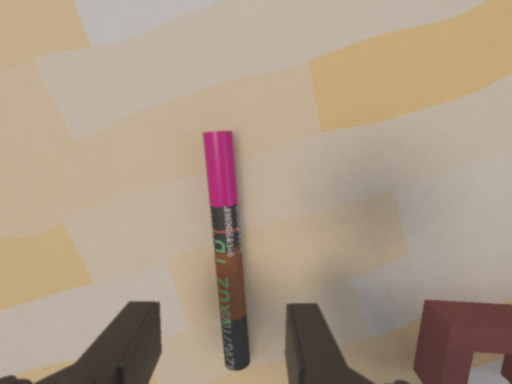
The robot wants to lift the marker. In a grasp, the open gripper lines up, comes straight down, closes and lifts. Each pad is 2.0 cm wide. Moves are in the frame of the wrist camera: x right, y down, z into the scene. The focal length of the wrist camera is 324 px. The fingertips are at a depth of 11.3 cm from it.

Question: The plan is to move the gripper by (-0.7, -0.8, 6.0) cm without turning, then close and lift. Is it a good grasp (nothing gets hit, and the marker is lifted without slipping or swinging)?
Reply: No

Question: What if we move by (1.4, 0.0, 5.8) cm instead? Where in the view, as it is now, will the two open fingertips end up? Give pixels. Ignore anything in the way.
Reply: (219, 281) and (301, 282)

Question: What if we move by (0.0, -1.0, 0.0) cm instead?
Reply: (161, 297) and (285, 299)

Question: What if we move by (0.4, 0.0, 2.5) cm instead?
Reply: (189, 302) and (290, 303)

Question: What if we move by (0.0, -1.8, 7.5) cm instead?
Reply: (199, 242) and (273, 243)

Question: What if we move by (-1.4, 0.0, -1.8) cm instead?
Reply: (93, 353) and (241, 355)
